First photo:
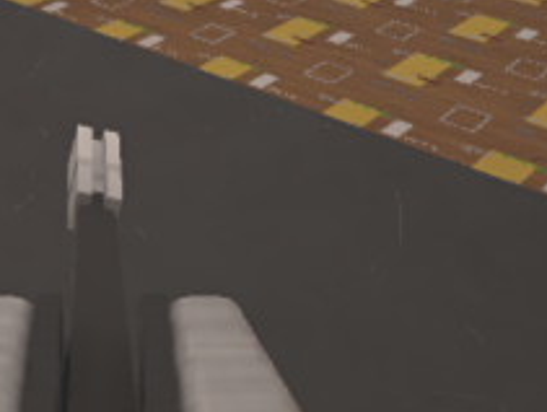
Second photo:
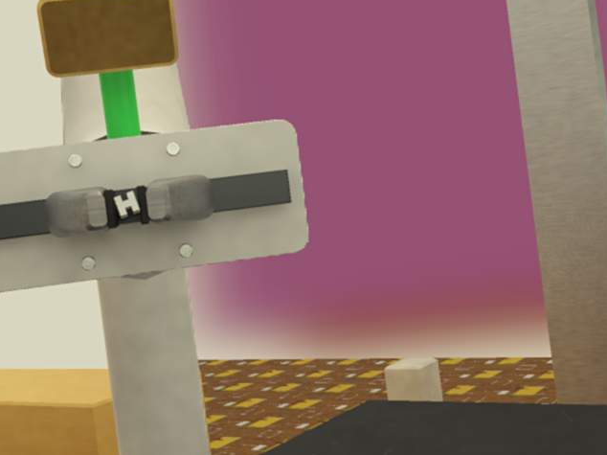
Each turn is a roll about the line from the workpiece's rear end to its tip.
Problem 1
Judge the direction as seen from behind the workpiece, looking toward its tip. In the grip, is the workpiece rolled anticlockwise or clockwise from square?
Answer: clockwise

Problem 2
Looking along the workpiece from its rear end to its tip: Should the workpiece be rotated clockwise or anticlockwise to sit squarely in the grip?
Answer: anticlockwise

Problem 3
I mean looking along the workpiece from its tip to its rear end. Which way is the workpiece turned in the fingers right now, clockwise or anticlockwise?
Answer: anticlockwise

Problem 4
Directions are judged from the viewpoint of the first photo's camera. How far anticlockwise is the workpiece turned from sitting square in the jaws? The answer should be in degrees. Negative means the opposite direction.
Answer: -13
